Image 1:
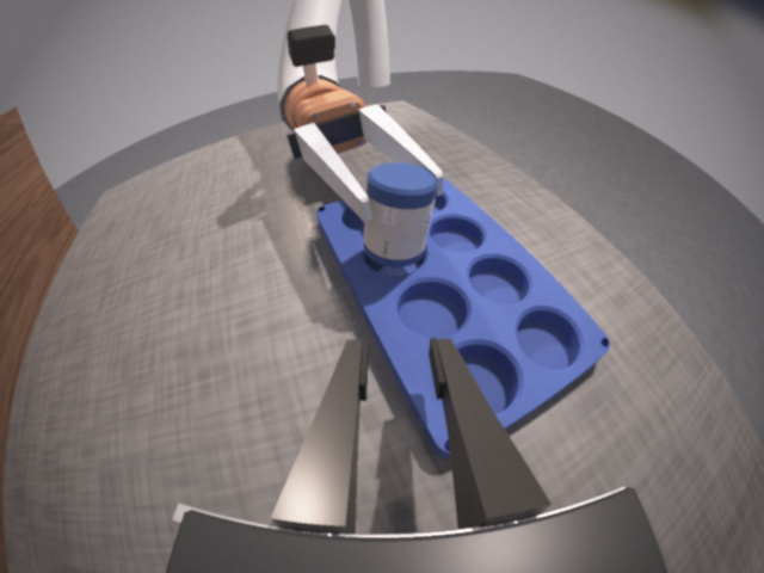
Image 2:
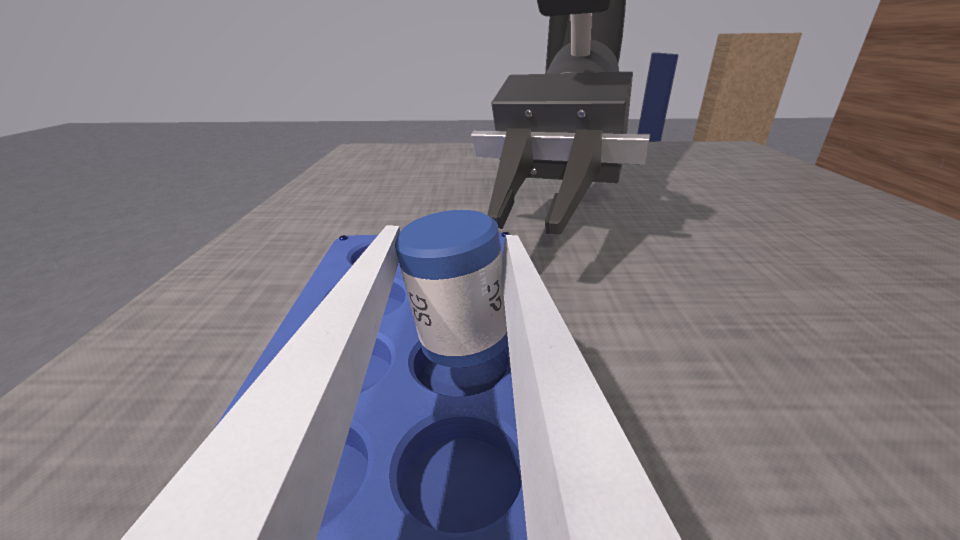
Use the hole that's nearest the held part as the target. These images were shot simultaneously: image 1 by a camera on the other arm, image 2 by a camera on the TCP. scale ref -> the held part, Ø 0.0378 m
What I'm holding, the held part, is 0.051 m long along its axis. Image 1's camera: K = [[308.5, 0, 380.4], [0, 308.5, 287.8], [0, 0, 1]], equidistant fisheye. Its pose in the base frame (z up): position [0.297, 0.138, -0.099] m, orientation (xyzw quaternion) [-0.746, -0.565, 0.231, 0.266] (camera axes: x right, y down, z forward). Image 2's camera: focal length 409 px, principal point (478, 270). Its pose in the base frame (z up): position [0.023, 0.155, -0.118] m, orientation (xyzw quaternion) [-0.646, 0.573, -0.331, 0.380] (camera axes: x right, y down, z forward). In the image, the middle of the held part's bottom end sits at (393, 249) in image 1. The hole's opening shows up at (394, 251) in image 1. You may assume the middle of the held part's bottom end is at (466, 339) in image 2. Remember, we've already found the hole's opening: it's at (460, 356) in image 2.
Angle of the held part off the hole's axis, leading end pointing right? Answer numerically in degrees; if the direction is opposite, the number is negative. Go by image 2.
7.3

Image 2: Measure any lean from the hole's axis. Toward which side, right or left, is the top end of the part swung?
left

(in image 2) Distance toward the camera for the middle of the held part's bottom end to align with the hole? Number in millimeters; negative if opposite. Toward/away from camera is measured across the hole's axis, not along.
3.7

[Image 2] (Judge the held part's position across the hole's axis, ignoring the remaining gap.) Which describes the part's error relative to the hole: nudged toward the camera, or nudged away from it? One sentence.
It's nudged away from the camera.
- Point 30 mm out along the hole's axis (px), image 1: (394, 214)
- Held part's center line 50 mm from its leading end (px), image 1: (402, 177)
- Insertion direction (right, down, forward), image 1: [0.04, 0.66, 0.75]
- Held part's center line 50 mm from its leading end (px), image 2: (445, 231)
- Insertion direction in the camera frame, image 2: [0.01, 0.87, 0.49]
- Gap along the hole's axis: 6.2 mm
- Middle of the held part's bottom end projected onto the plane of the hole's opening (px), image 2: (466, 350)
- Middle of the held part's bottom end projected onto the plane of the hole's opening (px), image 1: (393, 256)

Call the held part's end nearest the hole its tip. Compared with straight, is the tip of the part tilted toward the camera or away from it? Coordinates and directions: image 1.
The tip is tilted 2.8° toward the camera.

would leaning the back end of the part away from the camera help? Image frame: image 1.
no
